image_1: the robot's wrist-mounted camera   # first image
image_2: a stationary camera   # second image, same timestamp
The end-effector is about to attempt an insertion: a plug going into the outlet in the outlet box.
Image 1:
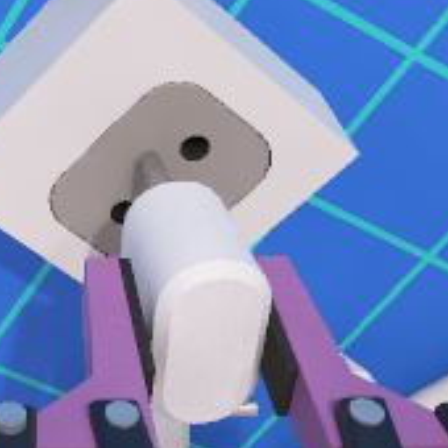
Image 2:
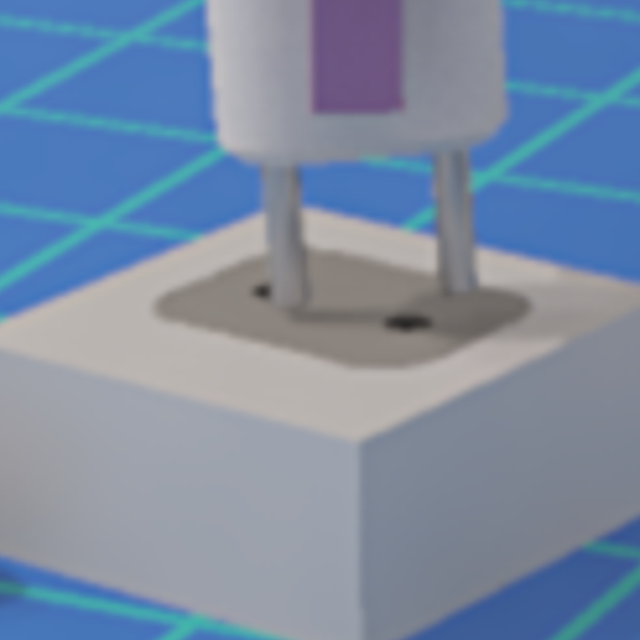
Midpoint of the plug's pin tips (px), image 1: (144, 202)
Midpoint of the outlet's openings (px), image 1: (159, 181)
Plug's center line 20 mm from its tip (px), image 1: (170, 261)
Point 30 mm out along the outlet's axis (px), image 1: (189, 278)
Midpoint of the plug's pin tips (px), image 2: (374, 298)
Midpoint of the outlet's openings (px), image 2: (341, 307)
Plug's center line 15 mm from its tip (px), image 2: (365, 168)
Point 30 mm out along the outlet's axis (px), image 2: (338, 50)
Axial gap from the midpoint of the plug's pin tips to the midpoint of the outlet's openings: 1.9 mm
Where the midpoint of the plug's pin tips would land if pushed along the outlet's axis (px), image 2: (375, 314)
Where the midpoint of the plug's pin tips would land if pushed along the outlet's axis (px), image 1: (142, 197)
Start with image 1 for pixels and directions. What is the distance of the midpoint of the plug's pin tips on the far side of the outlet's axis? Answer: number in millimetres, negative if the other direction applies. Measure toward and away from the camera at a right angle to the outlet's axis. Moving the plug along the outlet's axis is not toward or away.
2.6
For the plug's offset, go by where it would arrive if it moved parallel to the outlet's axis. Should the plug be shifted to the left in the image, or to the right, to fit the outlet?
It should be shifted to the right.
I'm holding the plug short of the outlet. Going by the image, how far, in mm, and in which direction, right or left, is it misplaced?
3.9 mm, left
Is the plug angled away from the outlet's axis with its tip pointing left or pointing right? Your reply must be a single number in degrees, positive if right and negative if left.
-5
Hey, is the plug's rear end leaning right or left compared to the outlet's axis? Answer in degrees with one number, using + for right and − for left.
5
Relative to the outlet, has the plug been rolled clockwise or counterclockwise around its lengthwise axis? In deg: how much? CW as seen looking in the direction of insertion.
39° counterclockwise
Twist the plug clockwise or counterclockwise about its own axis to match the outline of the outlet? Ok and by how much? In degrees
39° clockwise
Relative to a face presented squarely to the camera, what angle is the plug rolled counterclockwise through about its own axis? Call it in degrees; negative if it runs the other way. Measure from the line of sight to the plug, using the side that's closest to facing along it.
-25
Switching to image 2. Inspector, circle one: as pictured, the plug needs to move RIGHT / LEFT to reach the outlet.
Left
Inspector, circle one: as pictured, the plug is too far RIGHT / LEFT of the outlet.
Right
